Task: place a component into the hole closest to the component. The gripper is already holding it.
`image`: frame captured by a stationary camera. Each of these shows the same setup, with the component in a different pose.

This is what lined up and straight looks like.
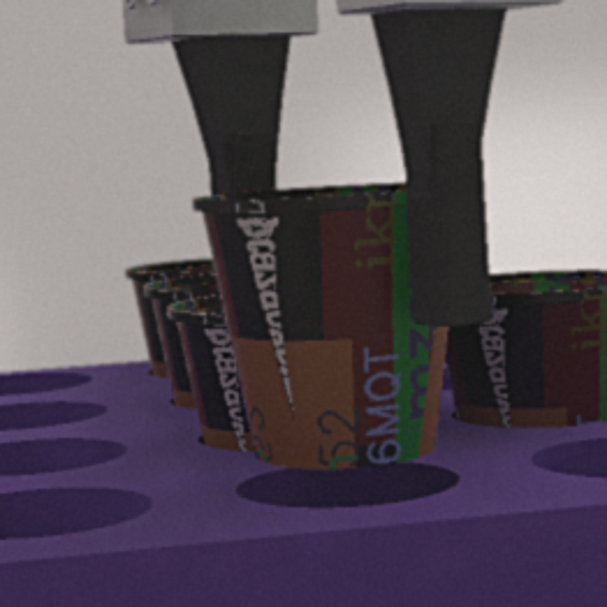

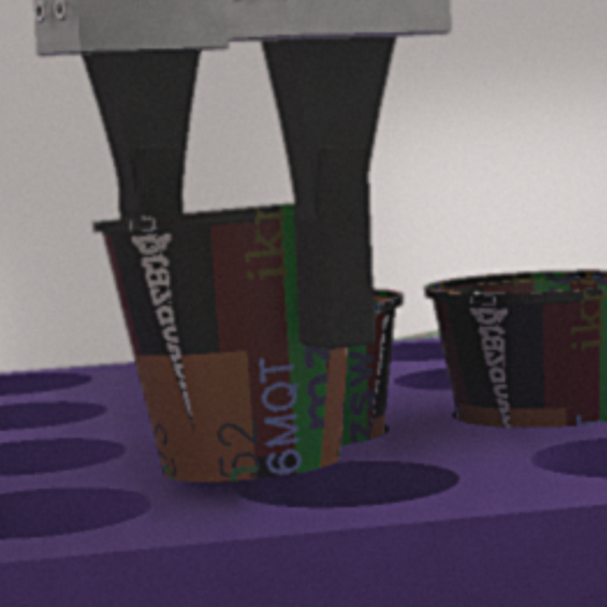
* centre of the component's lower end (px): (251, 465)
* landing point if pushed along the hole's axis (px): (253, 484)

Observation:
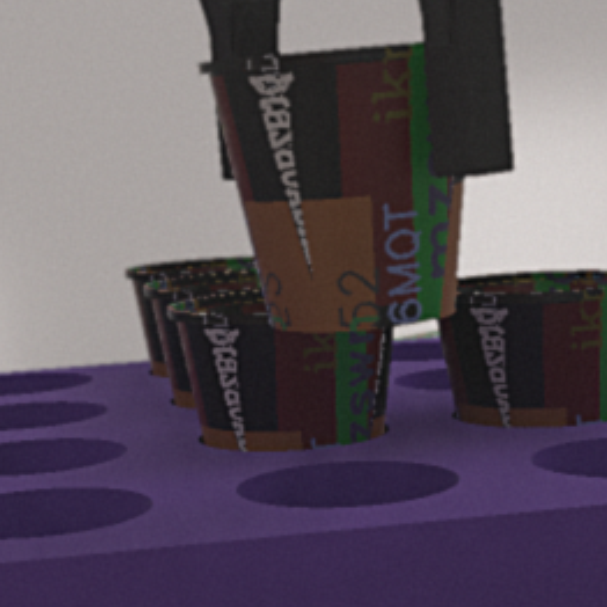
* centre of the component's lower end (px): (362, 316)
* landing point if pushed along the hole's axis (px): (372, 488)

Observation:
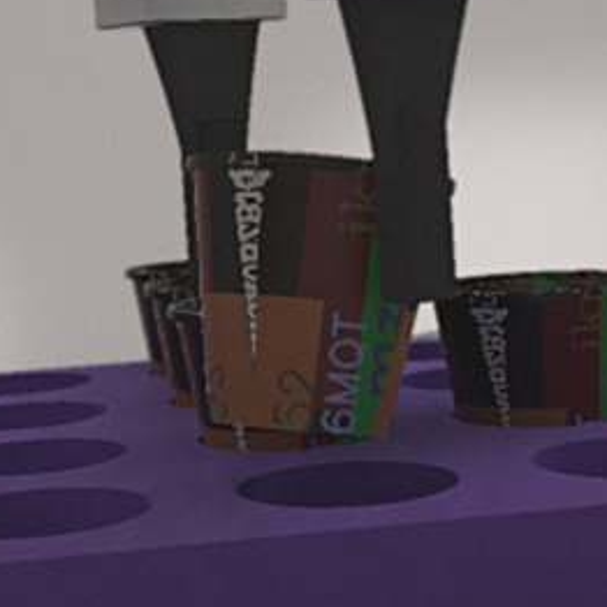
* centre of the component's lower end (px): (298, 429)
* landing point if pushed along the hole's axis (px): (301, 484)

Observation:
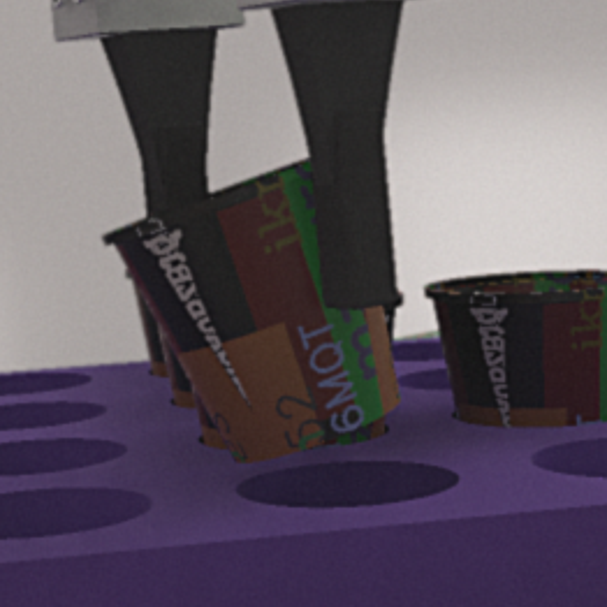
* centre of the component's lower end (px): (317, 428)
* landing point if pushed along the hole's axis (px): (320, 478)

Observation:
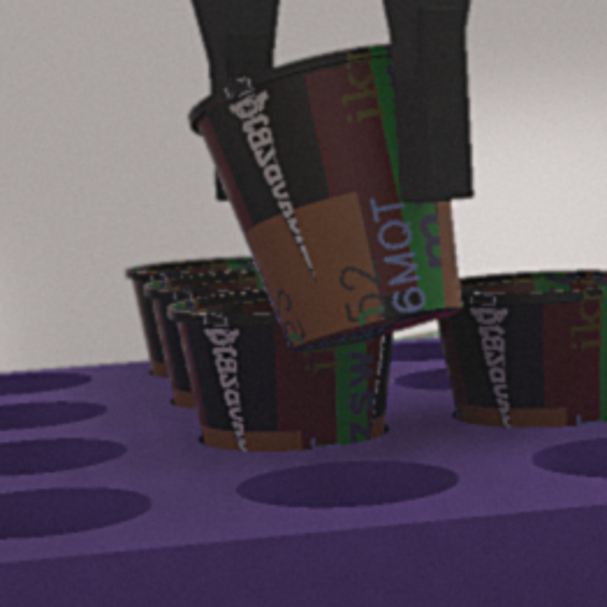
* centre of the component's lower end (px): (376, 329)
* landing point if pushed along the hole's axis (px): (384, 472)

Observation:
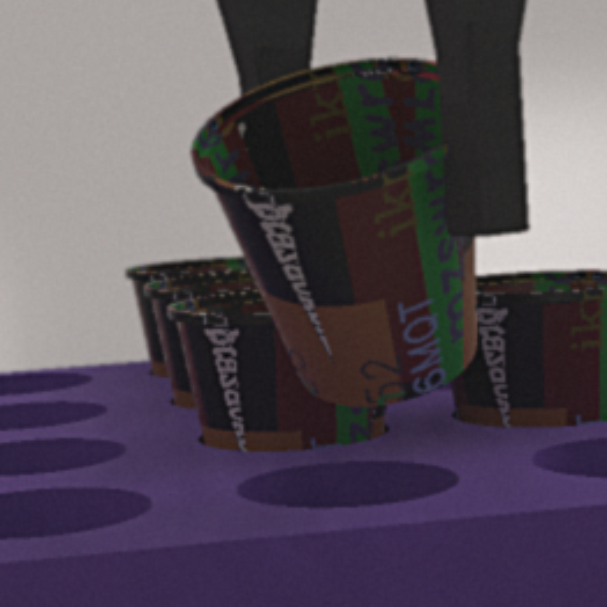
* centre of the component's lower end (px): (387, 353)
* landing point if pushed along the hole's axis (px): (394, 481)

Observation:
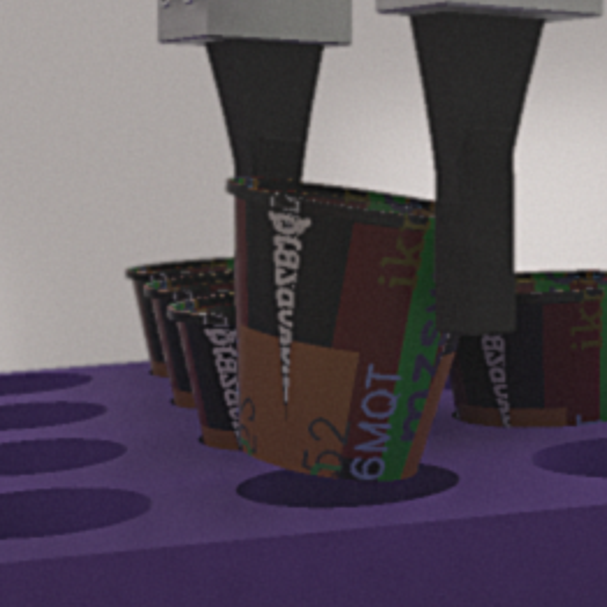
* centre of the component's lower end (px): (328, 456)
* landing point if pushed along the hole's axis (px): (329, 484)
